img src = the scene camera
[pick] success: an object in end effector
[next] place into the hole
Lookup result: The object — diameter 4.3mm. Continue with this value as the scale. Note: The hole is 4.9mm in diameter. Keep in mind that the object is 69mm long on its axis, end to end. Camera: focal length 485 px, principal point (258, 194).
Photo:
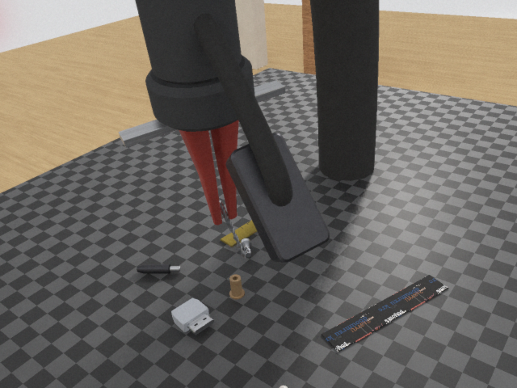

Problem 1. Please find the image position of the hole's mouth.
(235, 277)
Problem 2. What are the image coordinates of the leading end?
(244, 256)
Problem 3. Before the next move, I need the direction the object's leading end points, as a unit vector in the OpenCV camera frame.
[0.28, 0.73, 0.62]
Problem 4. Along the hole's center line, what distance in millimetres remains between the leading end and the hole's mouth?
17 mm
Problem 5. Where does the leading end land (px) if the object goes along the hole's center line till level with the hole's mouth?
(246, 271)
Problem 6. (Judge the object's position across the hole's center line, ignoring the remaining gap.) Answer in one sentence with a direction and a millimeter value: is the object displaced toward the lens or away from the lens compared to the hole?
It is displaced 7 mm away from the lens.
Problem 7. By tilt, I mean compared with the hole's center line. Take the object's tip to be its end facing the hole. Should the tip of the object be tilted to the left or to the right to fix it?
The tip should be tilted to the left.
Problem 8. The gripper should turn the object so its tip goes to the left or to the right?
So the tip goes to the left.
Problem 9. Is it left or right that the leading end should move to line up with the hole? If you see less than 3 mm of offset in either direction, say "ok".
Left
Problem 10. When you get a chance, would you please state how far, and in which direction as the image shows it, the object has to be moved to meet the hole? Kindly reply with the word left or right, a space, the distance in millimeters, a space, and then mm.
left 11 mm
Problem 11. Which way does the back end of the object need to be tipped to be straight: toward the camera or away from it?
The back end needs to be tipped away from the camera.
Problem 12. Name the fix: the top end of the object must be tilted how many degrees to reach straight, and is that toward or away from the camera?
7 degrees away from the camera
